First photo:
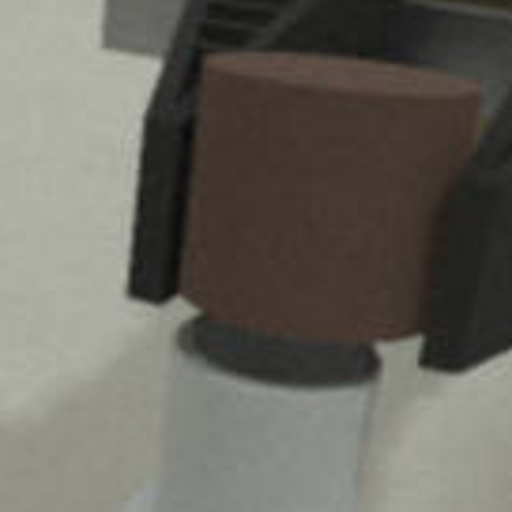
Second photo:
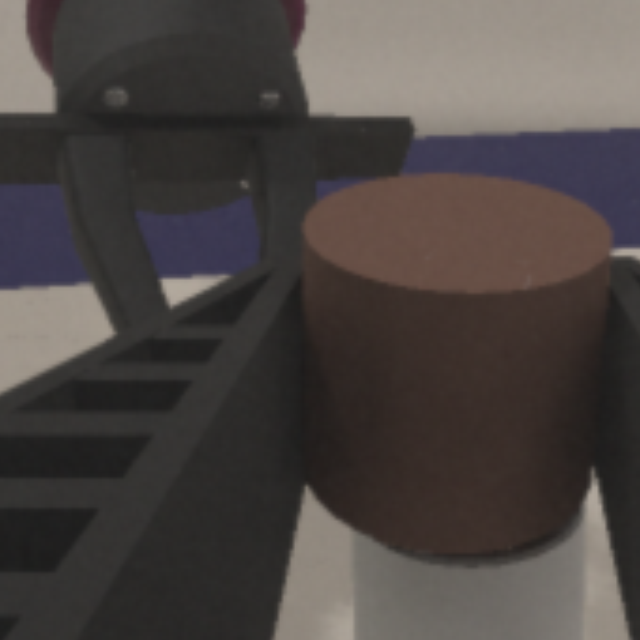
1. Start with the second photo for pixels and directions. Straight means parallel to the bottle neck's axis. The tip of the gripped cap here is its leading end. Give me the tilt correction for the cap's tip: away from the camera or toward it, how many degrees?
Toward the camera, 5.6°
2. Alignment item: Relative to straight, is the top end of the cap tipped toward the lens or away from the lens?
The top end is tipped 5.6° toward the lens.
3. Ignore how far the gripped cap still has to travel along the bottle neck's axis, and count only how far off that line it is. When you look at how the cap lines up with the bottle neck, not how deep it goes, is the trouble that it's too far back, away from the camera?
No
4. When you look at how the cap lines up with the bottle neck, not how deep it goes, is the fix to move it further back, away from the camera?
Yes
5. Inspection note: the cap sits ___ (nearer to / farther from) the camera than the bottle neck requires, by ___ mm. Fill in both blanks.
Nearer to, 2 mm
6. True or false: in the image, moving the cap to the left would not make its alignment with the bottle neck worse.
False
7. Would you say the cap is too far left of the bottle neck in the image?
Yes
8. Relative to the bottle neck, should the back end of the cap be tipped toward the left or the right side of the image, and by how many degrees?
Toward the left side, 2.3 degrees
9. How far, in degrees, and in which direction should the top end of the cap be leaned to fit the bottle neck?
2.3° to the left
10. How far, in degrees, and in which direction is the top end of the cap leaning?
2.3° to the right
